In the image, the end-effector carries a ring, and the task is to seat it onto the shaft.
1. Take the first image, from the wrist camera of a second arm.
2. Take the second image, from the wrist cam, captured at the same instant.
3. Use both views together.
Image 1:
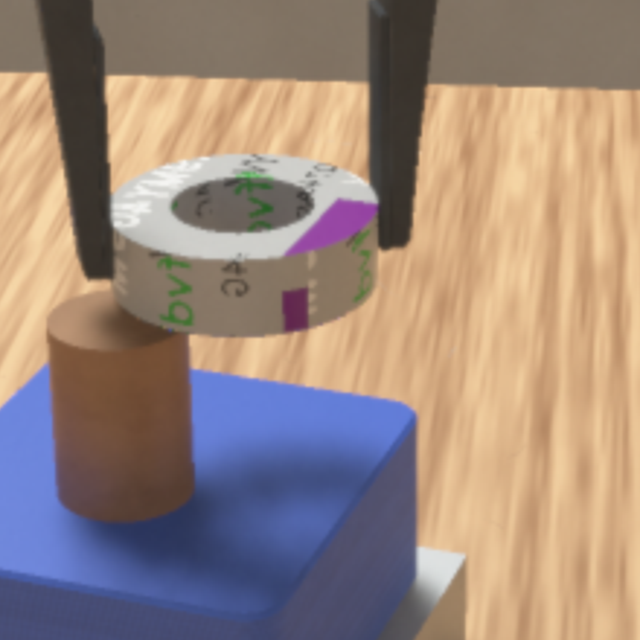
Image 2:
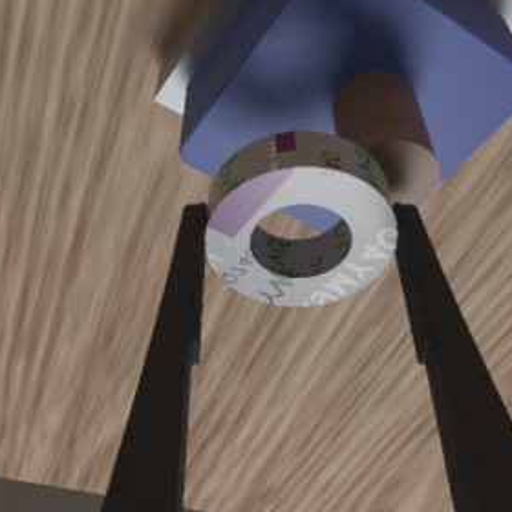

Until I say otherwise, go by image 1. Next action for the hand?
Shift the ring 15.5 mm to the left and 7.3 mm nearer to the camera. Then push it straight on.
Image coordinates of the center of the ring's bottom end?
(244, 280)
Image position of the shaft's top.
(117, 318)
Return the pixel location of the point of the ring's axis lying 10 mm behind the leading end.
(242, 205)
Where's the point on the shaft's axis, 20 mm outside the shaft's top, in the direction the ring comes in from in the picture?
(109, 163)
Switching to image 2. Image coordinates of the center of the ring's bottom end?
(297, 204)
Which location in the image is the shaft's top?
(391, 180)
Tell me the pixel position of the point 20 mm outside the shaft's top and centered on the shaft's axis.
(410, 259)
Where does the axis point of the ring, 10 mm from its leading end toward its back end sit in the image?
(300, 242)
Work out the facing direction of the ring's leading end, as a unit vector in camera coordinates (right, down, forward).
[0.00, -0.68, 0.74]
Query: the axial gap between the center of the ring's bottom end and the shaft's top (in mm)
1.0 mm
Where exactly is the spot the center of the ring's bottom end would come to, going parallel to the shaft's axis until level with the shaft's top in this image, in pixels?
(297, 200)
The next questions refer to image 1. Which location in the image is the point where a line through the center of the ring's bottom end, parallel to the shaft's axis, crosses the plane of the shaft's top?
(244, 288)
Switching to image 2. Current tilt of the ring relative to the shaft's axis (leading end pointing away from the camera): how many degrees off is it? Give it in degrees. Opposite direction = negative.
0
